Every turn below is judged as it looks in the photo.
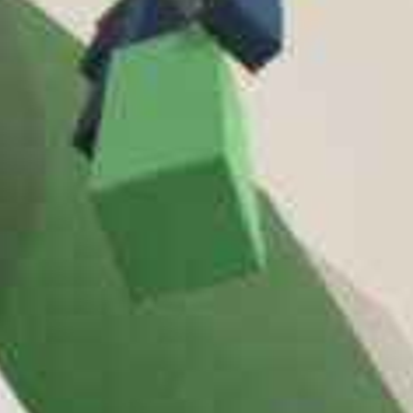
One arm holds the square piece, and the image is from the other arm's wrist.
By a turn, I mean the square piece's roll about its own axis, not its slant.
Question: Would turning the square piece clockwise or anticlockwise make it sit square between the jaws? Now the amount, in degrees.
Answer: Anticlockwise, 28 degrees
